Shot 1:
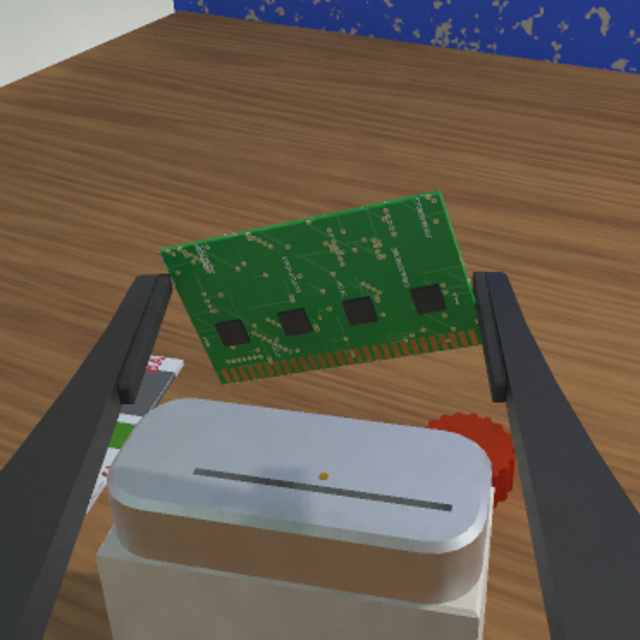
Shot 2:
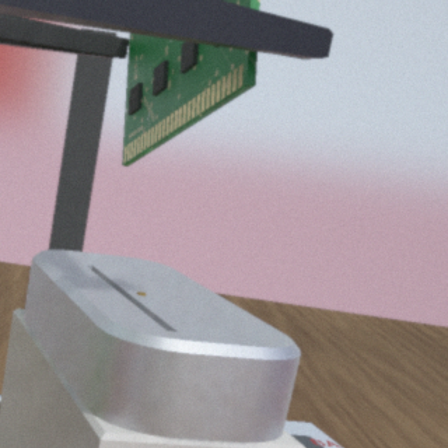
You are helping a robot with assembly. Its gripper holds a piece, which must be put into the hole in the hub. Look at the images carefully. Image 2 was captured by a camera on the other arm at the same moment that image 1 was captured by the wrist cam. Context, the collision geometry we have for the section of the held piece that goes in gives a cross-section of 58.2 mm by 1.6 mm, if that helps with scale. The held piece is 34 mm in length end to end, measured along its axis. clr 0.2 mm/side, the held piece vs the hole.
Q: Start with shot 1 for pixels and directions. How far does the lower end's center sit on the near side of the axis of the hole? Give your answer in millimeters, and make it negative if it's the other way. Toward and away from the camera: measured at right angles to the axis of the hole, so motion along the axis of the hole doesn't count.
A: -1

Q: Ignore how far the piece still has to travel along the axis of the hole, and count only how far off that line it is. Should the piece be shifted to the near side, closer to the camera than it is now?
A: Yes

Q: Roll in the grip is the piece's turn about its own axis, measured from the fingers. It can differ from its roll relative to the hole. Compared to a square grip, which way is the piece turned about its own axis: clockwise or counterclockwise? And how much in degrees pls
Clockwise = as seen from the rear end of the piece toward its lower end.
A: 11° clockwise

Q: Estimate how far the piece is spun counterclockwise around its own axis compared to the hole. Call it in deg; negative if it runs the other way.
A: 1

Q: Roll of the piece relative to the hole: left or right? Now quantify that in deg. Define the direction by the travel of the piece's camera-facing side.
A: 1° right

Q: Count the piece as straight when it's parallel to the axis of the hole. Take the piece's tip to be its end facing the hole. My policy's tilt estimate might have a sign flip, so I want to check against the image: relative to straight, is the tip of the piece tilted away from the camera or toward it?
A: The tip is tilted toward the camera.

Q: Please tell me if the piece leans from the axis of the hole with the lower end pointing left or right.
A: Right

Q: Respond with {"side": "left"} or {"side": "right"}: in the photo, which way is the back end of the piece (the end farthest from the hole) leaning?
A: {"side": "left"}
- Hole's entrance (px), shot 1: (319, 489)
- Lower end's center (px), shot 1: (349, 363)
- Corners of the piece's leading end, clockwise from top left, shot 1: (228, 380), (483, 340), (482, 345), (225, 384)
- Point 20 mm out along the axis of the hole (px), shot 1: (316, 418)
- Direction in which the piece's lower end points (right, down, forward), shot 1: [0.31, 0.85, 0.42]
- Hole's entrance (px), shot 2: (123, 293)
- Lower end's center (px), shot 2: (177, 133)
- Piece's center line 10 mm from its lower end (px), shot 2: (180, 81)
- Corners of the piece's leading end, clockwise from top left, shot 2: (123, 165), (243, 86), (253, 88), (130, 166)
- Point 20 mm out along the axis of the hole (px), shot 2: (140, 196)
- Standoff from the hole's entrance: 33 mm
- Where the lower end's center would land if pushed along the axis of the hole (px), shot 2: (147, 301)
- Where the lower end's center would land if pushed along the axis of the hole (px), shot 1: (351, 484)

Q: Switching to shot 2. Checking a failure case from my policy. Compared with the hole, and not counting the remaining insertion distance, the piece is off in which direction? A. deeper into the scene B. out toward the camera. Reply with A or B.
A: B

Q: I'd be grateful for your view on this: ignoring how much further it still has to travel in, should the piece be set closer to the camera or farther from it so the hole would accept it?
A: farther

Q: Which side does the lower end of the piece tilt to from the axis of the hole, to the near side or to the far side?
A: Near side

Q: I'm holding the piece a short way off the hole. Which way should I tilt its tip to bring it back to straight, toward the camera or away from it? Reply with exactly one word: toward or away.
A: away
